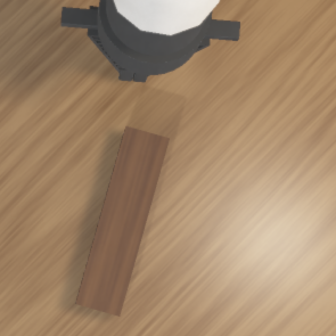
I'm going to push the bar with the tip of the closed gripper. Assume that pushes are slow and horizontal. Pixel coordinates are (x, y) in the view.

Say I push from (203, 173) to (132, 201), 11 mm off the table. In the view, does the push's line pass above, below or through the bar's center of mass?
Above it

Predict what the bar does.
It slides, and turns counterclockwise by about 20° (seen from above).
